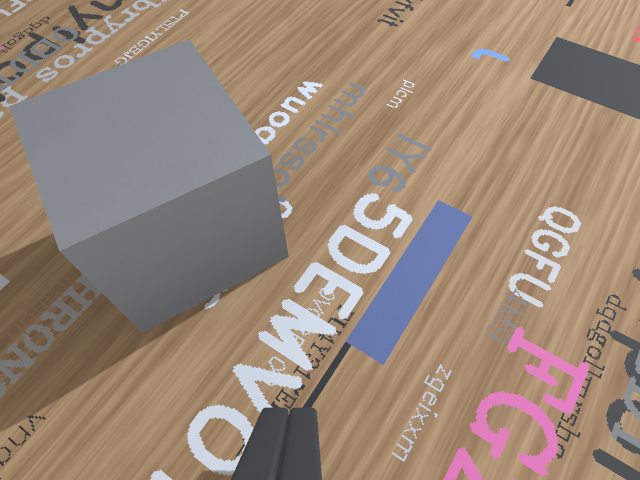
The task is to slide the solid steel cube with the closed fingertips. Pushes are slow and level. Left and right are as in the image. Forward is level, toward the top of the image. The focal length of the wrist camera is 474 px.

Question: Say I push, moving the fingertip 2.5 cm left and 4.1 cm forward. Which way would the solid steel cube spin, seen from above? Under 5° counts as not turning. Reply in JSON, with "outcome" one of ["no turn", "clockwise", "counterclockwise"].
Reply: {"outcome": "no turn"}

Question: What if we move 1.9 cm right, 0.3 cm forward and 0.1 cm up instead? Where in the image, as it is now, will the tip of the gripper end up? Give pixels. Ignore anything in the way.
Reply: (374, 413)

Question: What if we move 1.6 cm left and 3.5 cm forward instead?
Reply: (233, 286)
